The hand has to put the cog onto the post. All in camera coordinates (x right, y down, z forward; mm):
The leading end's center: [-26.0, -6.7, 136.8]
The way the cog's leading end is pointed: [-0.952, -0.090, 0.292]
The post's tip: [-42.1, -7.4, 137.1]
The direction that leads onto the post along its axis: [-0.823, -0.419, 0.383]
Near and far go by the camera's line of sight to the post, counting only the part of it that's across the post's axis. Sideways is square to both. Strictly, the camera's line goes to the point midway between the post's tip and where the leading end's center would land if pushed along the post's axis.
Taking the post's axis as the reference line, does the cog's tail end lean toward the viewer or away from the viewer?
away
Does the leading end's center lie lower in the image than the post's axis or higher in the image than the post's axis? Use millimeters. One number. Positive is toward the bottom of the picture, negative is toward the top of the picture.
-7
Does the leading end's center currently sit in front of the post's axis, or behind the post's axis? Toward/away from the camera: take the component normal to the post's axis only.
behind
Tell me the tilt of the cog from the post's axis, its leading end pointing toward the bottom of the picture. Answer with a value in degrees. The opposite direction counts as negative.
20.9
